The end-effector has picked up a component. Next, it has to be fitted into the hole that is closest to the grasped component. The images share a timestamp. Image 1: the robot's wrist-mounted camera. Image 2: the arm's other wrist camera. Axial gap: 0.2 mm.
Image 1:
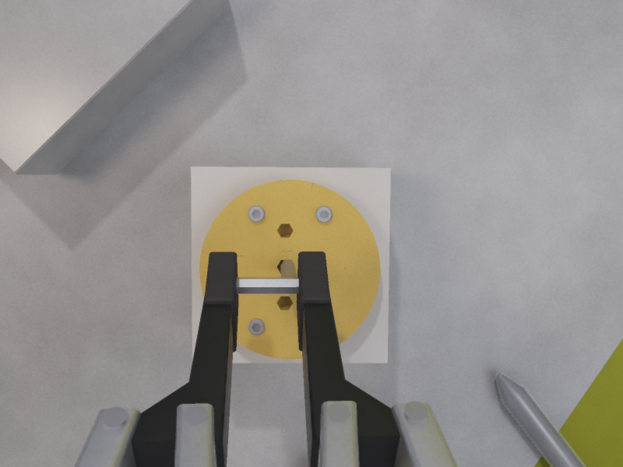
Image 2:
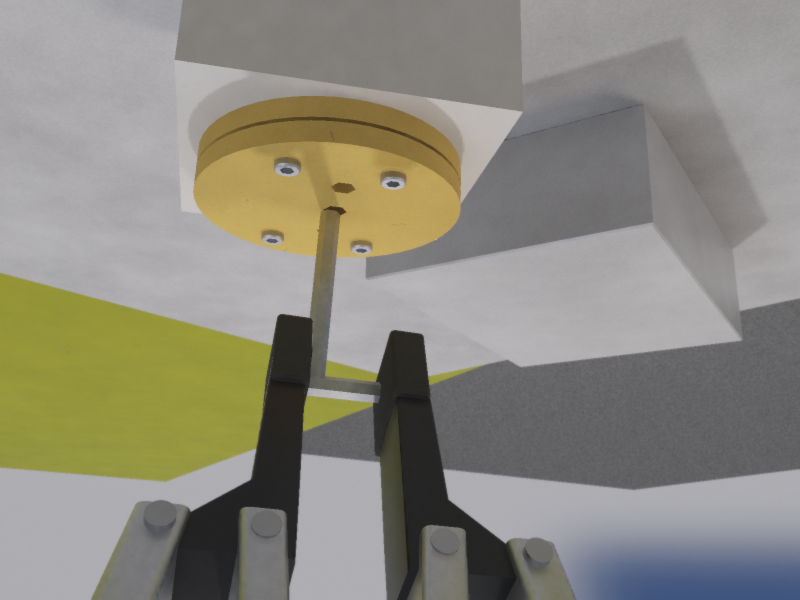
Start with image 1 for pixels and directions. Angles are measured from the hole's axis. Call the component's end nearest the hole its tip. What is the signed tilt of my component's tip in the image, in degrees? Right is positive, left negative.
-2°
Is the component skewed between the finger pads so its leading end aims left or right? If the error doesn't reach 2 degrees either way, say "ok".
ok
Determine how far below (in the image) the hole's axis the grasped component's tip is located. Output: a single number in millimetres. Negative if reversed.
-0.6
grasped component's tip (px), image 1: [287, 265]
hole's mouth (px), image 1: [285, 267]
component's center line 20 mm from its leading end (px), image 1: [288, 275]
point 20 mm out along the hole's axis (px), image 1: [283, 276]
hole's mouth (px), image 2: [335, 211]
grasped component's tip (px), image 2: [330, 212]
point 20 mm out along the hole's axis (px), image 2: [329, 299]
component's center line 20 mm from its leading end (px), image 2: [321, 301]
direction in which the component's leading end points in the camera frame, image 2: [0.06, -0.94, 0.34]
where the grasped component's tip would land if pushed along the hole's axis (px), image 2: [330, 211]
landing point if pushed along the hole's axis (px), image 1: [287, 265]
